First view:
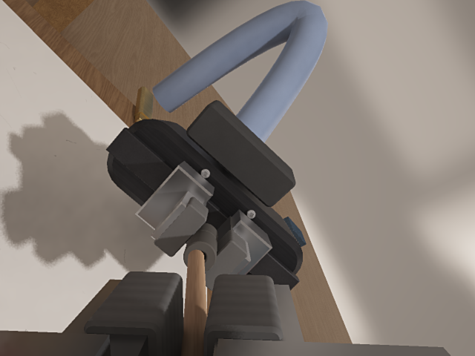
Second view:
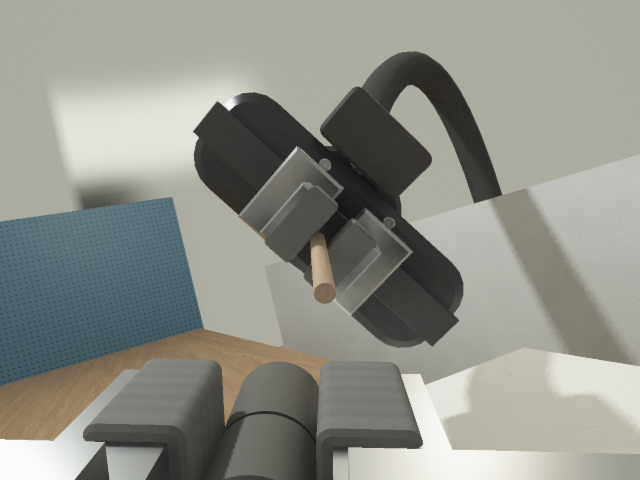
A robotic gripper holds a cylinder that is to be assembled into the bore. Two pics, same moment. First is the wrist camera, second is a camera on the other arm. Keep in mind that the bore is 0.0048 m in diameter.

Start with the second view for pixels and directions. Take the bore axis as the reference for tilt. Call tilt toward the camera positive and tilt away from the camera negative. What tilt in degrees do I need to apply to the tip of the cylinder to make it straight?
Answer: +3°
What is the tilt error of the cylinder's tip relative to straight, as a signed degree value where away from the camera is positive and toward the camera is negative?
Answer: +3°
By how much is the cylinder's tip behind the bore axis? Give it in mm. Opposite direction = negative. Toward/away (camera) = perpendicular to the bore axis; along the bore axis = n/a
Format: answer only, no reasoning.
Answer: -9.7
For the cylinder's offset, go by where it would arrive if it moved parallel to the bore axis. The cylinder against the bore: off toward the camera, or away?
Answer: toward the camera
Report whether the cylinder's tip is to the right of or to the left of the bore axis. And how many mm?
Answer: 5.1 mm right
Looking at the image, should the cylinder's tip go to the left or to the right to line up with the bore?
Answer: Left
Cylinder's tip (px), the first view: (196, 257)
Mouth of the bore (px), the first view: (199, 257)
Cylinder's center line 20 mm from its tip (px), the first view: (195, 292)
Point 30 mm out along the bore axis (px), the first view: (190, 301)
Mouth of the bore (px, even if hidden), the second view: (280, 397)
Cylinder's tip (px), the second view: (324, 293)
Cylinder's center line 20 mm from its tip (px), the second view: (320, 264)
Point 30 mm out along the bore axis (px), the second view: (296, 323)
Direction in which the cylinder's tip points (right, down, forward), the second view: [0.03, 0.27, -0.96]
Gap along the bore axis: 24.6 mm
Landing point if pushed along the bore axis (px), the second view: (322, 344)
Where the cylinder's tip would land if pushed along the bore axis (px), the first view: (202, 229)
